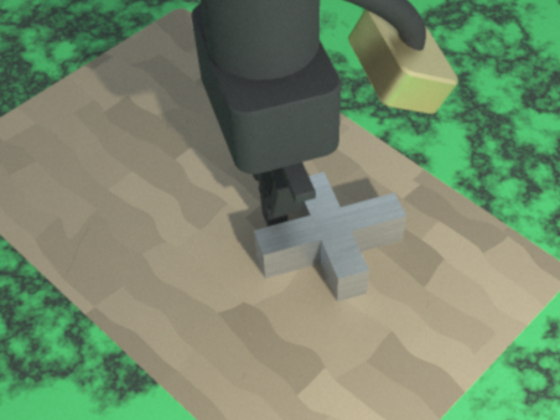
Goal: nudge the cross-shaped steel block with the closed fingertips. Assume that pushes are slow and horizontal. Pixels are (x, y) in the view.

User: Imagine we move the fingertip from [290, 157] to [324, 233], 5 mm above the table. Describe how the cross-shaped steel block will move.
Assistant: It slides along with almost no turn.
